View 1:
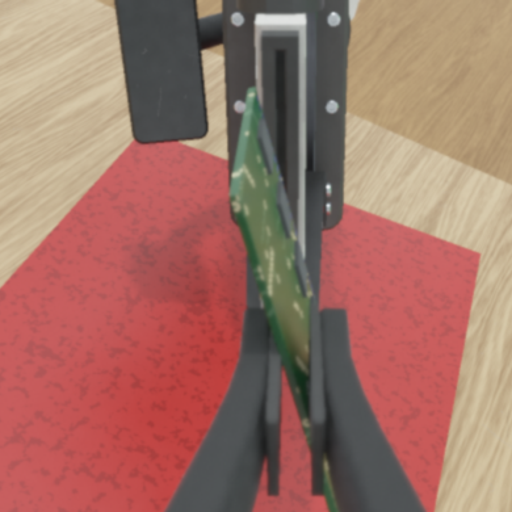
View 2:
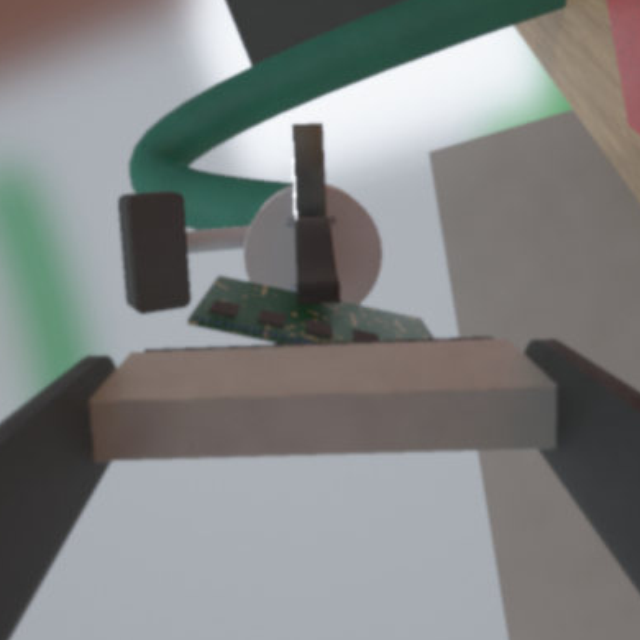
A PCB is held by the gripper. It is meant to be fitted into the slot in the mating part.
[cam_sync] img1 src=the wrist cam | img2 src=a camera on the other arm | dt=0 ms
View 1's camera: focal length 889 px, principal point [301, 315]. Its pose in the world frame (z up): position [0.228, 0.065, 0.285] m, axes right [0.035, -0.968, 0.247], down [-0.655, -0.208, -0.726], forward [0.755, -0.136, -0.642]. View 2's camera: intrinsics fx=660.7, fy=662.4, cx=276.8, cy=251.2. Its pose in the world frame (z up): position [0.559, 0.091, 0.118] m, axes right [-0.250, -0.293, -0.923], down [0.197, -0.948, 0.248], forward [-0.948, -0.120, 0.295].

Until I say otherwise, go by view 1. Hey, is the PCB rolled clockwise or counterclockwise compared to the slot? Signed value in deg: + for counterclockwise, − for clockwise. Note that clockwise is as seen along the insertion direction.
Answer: 15
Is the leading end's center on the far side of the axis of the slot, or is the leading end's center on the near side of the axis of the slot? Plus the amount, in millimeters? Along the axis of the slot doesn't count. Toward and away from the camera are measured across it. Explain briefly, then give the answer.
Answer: View 1: leading end at [296, 242], slot at [281, 204]
View 2: leading end at [323, 350], slot at [316, 360]
Let g be the gap along the axis, d the offset away from view 1's camera, and s the offset to the right in view 1
s ≈ 3.7 mm
In view 1 it looks 8.7 mm out along the axis: 0.37 g + 0.93 d - 0.02 s = 8.7
In view 2 it looks 1.8 mm across the axis (right is positive): 1.0 d + 0.02 s = 1.8
Solving: g = 19.4 mm, d = 1.7 mm
Answer: far side, 1.7 mm
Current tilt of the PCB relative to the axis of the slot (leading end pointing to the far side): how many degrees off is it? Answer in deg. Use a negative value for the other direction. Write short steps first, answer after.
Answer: If it were straight, the PCB would be seen about 24° from end-on
It's seen about 24° from end-on
Its rear end leans 24 - 24 = 0°
Answer: 0
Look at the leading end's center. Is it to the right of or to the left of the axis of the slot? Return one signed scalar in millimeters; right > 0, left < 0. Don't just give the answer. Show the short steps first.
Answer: Leading end at [296, 242], slot at [281, 204]
Gap along the axis ≈ 19.4 mm
Pushed straight in, it lands at [296, 210]
Its miss has a component of 14.9 px right
Scale that way ≈ 4.01 px/mm
Offset = 14.9 / 4.01 = 3.7 mm
Answer: 3.7
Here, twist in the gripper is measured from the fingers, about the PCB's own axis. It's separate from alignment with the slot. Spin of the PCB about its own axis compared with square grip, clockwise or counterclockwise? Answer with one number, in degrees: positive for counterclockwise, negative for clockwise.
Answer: 15
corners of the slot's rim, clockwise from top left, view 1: [275, 55], [284, 55], [286, 330], [278, 330]
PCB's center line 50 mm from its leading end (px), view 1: [296, 356]
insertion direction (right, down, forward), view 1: [-0.01, -0.48, 0.88]
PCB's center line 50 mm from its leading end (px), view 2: [319, 306]
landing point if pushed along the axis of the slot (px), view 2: [325, 375]
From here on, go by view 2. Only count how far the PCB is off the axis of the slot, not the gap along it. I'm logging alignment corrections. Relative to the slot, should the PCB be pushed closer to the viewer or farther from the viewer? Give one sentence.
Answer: It should be pushed closer to the viewer.
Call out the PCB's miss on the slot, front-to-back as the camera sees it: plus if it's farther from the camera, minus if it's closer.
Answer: +3.7 mm
